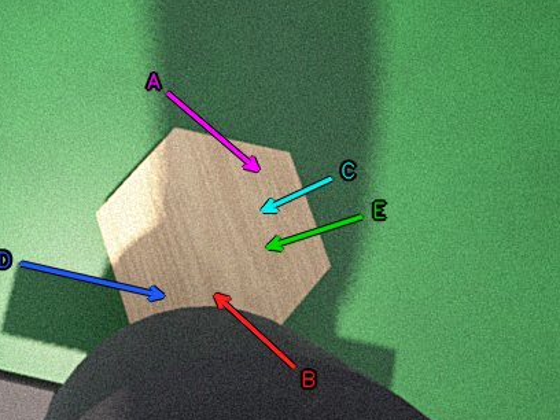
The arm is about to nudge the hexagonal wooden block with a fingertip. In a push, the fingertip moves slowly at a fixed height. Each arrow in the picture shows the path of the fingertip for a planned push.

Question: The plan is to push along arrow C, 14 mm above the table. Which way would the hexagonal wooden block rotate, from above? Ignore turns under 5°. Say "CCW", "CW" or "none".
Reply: none

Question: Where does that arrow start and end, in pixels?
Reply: From (330, 179) to (263, 210)
